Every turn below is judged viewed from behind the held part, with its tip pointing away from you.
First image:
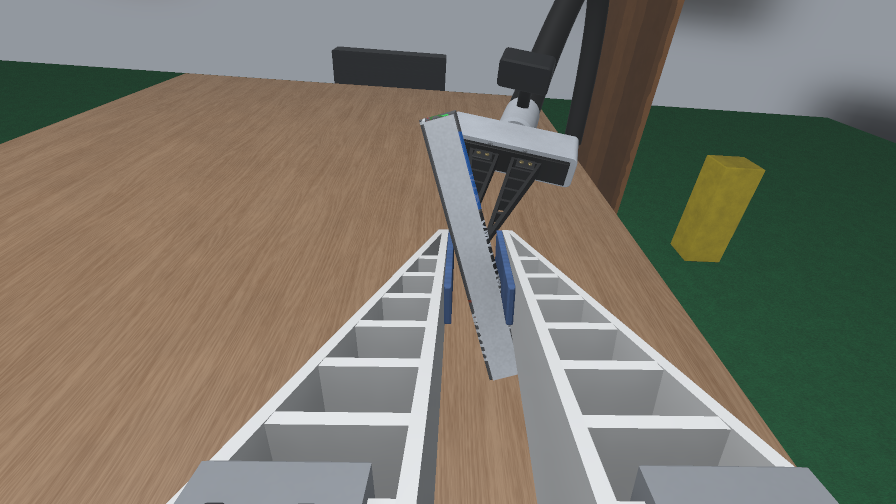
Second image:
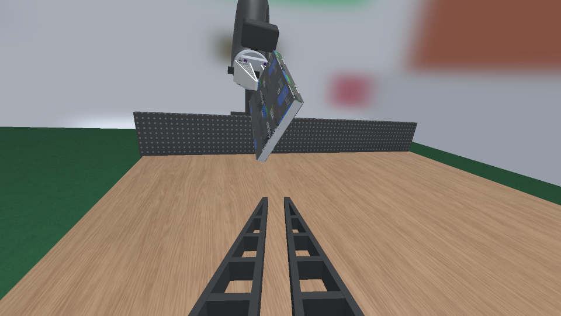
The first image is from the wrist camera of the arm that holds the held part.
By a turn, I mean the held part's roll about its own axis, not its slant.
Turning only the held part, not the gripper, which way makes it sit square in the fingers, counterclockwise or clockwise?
clockwise

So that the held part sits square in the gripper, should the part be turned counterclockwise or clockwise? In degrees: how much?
clockwise, 16 deg
